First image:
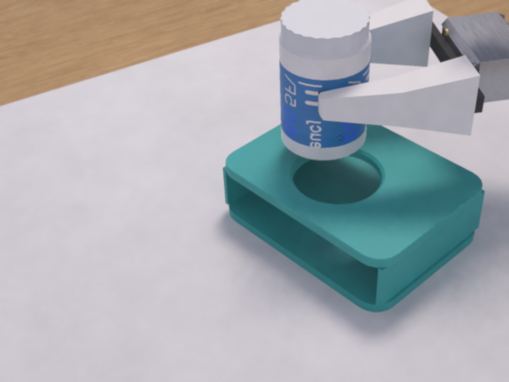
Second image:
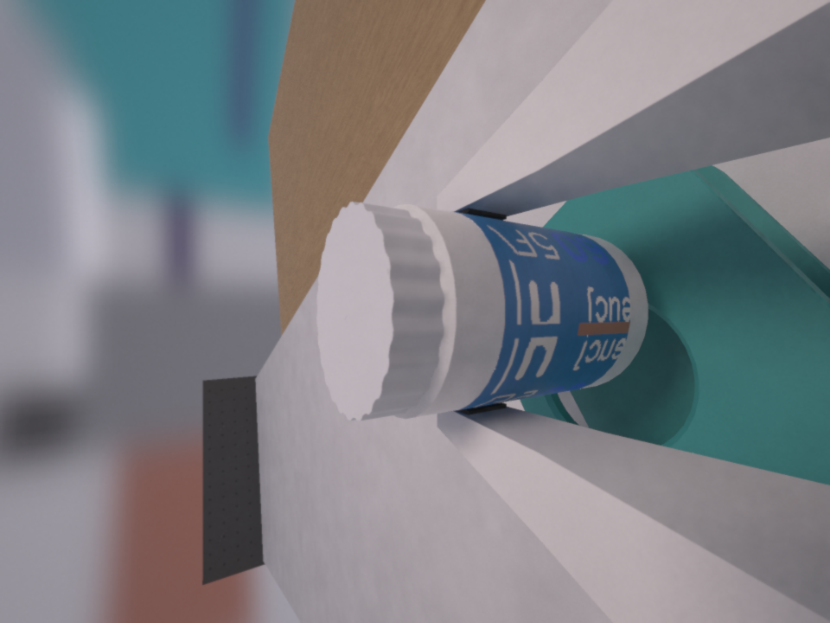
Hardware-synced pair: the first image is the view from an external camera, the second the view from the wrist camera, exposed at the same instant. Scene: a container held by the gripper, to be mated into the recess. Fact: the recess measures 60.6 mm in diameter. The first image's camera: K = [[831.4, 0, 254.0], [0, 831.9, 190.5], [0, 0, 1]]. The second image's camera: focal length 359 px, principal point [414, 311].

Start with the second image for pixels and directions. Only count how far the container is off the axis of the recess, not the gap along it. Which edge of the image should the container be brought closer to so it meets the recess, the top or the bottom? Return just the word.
bottom
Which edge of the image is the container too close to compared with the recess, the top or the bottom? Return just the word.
top
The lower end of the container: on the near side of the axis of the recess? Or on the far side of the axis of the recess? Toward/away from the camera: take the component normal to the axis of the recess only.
far side
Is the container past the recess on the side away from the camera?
Yes
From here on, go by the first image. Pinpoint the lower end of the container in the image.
[323, 136]
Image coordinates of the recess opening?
[337, 173]
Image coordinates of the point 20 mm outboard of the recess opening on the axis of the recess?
[337, 149]
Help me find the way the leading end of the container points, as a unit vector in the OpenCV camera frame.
[0.04, 0.77, 0.63]
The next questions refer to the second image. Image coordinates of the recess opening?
[603, 373]
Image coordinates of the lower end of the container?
[571, 311]
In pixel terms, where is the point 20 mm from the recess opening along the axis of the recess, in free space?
[570, 377]
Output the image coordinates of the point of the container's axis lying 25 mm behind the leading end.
[525, 311]
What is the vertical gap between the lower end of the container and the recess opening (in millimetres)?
14.0 mm
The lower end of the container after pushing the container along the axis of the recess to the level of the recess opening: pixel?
[593, 311]
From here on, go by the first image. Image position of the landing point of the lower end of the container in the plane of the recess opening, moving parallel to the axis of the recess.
[323, 153]
